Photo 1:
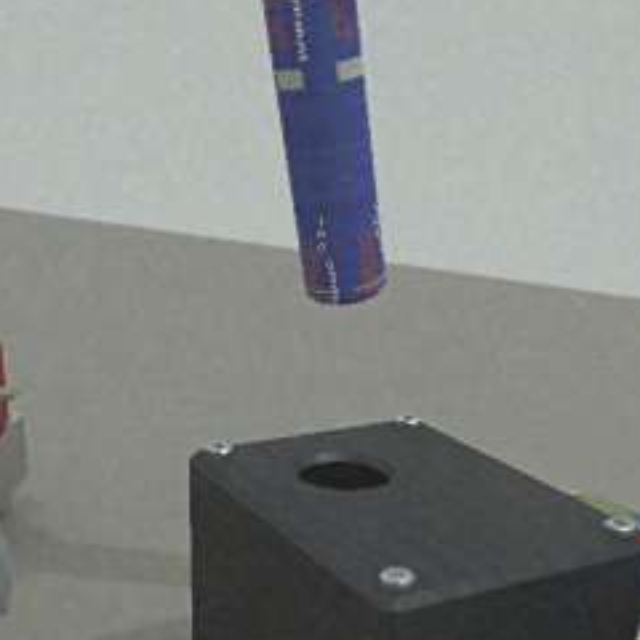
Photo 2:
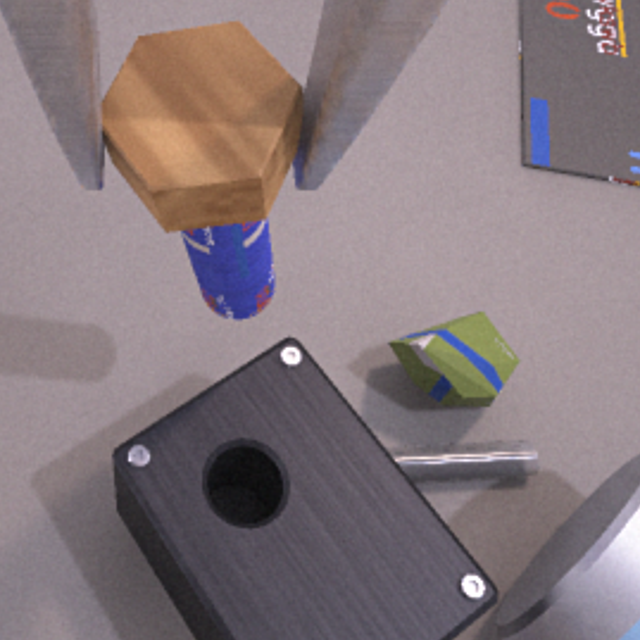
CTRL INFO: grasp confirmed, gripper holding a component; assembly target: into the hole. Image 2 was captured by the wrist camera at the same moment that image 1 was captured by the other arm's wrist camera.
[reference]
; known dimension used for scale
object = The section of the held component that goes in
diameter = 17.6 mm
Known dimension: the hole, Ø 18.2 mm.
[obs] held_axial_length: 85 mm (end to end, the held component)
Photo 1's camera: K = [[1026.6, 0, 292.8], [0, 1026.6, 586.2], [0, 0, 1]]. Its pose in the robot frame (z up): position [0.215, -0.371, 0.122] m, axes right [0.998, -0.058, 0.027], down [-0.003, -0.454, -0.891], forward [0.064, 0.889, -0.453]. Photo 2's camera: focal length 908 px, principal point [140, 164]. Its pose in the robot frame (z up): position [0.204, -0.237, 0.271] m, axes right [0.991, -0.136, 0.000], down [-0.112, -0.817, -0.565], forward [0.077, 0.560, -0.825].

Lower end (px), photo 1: [346, 294]
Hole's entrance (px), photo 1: [343, 470]
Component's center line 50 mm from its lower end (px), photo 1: [314, 39]
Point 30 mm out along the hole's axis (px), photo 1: [351, 316]
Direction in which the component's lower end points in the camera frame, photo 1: [0.15, 0.83, 0.54]
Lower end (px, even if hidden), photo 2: [238, 286]
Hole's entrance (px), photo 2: [245, 482]
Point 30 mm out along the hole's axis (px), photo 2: [259, 442]
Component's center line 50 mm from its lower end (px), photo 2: [217, 197]
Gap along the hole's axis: 26 mm
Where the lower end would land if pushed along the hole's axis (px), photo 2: [229, 332]
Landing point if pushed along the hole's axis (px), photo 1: [341, 411]

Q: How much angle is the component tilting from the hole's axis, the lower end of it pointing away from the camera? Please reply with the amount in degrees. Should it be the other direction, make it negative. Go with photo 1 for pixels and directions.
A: 7

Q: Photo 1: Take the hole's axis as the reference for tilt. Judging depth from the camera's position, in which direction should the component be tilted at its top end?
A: Away from the camera's position

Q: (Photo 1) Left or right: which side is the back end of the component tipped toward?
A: Left

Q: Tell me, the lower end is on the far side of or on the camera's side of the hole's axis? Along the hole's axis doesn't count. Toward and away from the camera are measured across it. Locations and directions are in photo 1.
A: Far side

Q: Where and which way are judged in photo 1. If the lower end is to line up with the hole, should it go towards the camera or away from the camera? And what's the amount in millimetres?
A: Towards, 38 mm
